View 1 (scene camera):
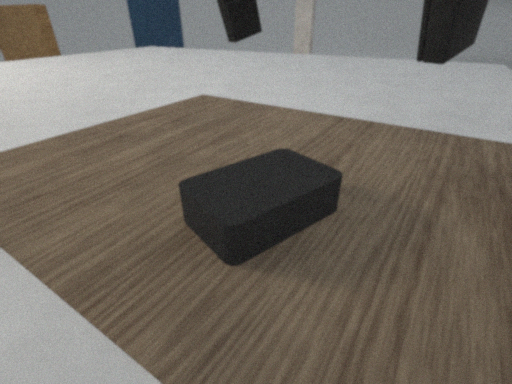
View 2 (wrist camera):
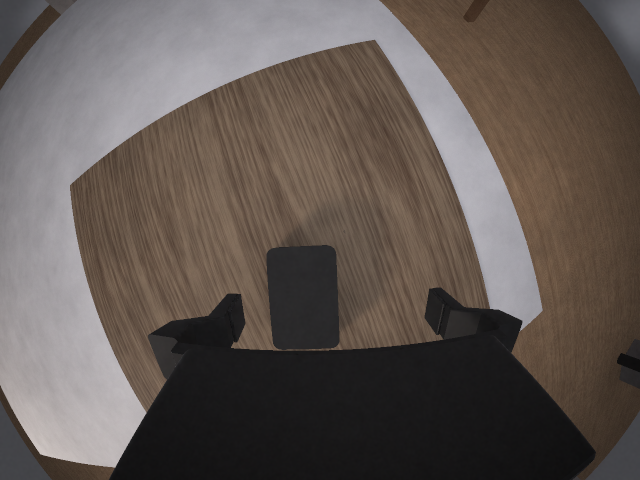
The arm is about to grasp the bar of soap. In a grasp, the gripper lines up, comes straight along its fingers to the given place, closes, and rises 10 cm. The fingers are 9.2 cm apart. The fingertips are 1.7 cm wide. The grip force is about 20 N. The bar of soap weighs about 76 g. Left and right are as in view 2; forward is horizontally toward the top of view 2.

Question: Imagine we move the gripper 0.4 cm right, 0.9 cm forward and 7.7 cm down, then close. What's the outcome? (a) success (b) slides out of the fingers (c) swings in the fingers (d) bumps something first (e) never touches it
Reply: d
